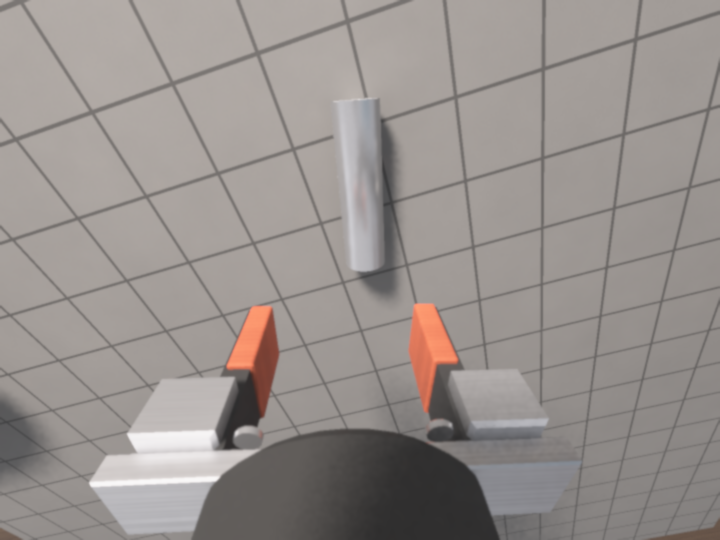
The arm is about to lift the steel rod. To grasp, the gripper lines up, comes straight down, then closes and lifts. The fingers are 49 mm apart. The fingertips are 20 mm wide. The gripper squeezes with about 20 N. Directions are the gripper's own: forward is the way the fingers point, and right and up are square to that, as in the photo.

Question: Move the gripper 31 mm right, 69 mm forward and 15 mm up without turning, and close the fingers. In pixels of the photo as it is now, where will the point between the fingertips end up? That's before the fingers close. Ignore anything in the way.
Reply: (400, 223)

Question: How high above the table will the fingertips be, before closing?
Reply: 15 mm

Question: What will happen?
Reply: A finger hits the steel rod on the way in.
